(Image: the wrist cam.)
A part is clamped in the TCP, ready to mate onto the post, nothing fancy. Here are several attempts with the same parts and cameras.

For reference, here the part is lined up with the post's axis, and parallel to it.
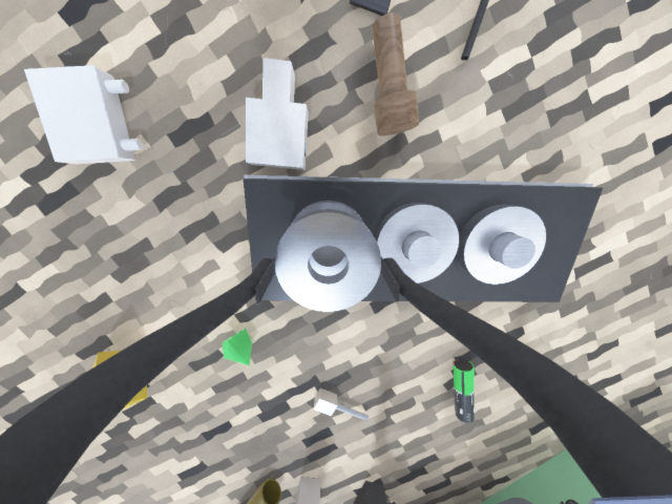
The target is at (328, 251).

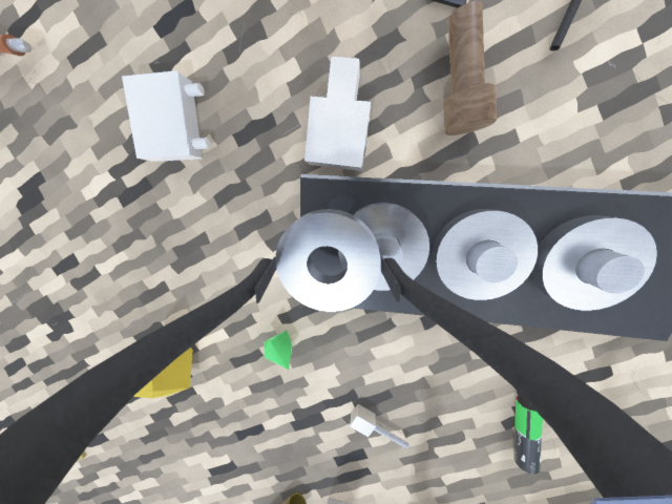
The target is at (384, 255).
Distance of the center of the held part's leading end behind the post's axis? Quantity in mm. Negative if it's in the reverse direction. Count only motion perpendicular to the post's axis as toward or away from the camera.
3
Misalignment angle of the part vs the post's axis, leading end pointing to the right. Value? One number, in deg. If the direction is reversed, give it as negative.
-1
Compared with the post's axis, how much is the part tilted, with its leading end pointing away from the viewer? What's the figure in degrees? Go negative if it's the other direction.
-3
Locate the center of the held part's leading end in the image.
(329, 258)
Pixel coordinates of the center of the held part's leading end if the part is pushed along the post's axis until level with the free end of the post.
(331, 255)
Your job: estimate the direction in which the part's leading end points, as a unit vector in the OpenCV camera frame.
[0.11, -0.34, 0.93]

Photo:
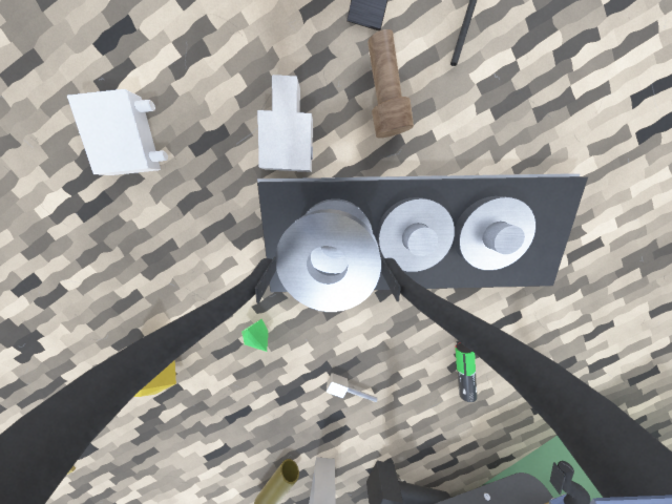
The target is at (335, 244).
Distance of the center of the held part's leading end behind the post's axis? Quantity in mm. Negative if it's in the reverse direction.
-1
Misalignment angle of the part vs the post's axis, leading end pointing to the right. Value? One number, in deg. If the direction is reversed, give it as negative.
7
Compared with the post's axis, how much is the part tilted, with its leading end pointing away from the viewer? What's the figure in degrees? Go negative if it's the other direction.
0
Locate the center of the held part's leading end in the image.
(329, 258)
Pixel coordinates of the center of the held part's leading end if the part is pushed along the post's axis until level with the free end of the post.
(329, 242)
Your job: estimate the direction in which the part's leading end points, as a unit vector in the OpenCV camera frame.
[0.10, -0.33, 0.94]

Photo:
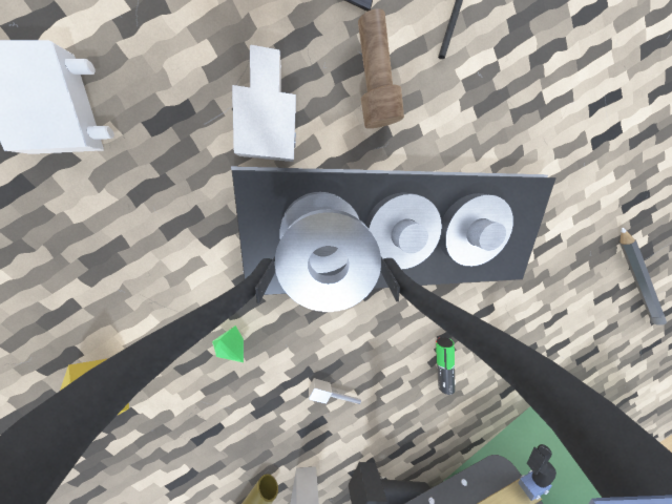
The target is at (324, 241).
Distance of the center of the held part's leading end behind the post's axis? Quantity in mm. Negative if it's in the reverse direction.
4
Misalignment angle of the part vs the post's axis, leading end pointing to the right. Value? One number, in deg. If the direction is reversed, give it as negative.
7
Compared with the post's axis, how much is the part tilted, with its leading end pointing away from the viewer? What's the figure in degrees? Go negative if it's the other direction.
3
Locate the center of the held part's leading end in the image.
(328, 258)
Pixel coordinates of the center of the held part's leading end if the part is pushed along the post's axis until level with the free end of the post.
(324, 248)
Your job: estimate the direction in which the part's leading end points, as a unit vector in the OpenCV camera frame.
[-0.03, -0.33, 0.94]

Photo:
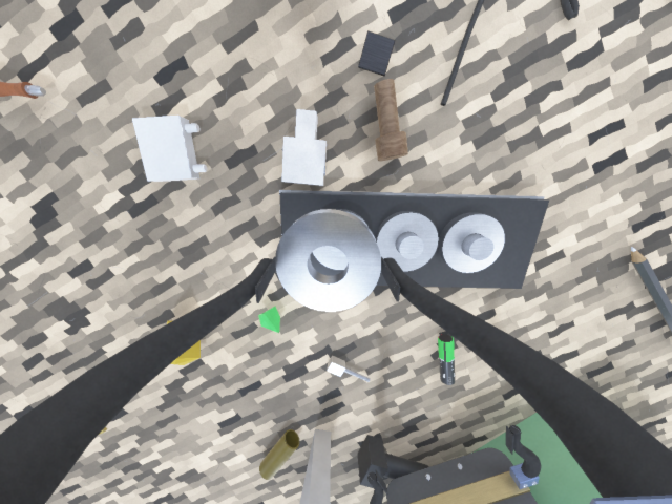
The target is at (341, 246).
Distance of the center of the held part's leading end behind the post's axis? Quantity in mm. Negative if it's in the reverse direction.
-13
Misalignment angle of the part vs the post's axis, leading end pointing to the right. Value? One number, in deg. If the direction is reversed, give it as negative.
3
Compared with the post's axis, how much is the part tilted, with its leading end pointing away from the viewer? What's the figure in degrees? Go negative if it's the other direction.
0
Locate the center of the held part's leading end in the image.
(329, 258)
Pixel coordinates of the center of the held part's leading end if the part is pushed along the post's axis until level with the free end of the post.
(331, 229)
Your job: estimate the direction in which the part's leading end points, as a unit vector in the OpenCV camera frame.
[0.05, -0.33, 0.94]

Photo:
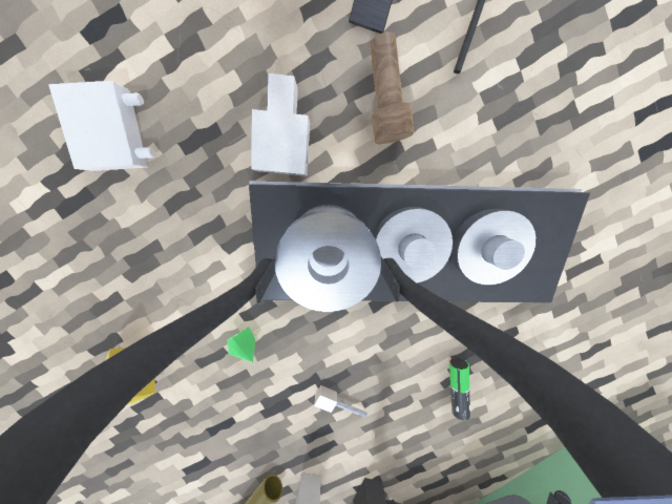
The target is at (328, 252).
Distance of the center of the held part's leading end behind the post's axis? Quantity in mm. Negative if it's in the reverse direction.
-3
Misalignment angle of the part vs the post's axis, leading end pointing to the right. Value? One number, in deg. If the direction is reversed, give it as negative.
0
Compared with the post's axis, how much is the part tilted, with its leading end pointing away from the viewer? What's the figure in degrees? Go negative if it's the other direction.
-1
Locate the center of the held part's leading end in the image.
(328, 258)
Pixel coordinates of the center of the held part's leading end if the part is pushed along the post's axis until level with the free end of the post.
(328, 247)
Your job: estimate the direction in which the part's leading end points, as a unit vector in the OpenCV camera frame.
[-0.03, -0.33, 0.94]
